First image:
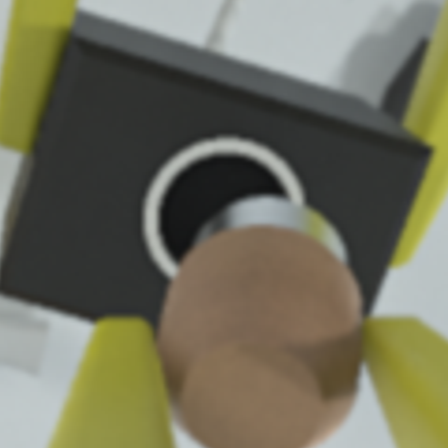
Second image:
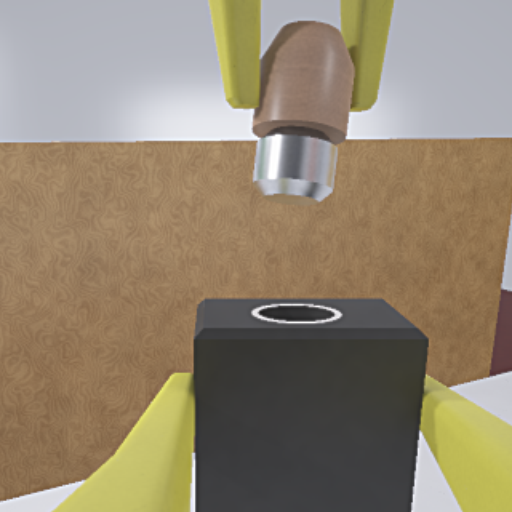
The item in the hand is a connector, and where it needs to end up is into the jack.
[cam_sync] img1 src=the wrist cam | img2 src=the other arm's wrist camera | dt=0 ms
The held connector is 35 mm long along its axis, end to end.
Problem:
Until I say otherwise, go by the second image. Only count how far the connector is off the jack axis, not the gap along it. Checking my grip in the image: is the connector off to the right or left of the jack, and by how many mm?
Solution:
Left, 2.1 mm
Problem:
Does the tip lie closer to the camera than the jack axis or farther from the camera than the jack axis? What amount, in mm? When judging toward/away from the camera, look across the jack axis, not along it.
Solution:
closer, 1.2 mm
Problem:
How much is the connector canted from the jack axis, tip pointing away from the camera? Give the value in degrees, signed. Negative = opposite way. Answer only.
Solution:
-14
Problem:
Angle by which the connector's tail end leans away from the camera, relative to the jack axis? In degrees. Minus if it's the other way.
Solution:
14
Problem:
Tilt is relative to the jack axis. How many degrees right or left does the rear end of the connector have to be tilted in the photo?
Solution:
5° left.
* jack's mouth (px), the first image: (224, 218)
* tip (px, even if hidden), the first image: (269, 261)
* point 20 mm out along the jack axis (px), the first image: (242, 252)
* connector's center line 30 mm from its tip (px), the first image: (254, 382)
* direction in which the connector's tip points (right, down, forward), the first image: [0.19, -0.44, 0.88]
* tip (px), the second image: (291, 199)
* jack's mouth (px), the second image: (296, 313)
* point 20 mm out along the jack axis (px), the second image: (299, 225)
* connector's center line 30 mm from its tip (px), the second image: (307, 58)
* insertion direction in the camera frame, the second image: [0.00, 0.95, 0.32]
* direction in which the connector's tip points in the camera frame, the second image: [-0.11, 0.99, 0.09]
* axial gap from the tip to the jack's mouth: 25.6 mm
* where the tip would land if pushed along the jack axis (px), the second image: (287, 314)
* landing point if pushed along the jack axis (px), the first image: (243, 216)
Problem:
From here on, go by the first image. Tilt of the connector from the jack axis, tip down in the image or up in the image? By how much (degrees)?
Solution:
up, 10°
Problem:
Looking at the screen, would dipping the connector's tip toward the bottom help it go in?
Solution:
Yes
